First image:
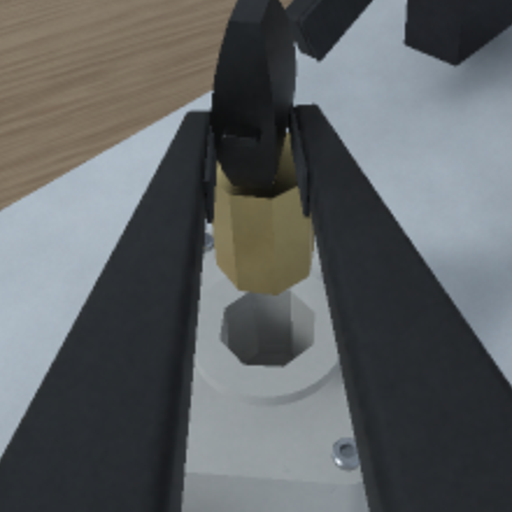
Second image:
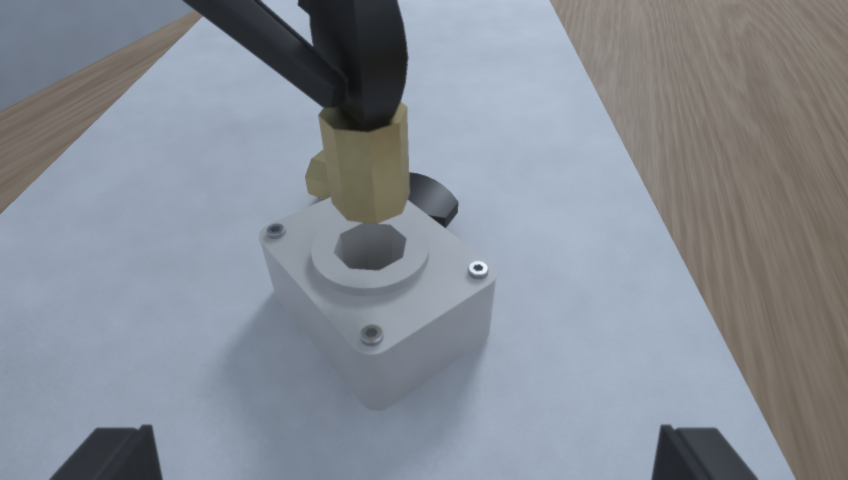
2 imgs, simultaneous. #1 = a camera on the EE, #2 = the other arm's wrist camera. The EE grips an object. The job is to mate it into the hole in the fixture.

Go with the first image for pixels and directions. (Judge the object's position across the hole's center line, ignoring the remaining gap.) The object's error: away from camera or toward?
Away from the camera.
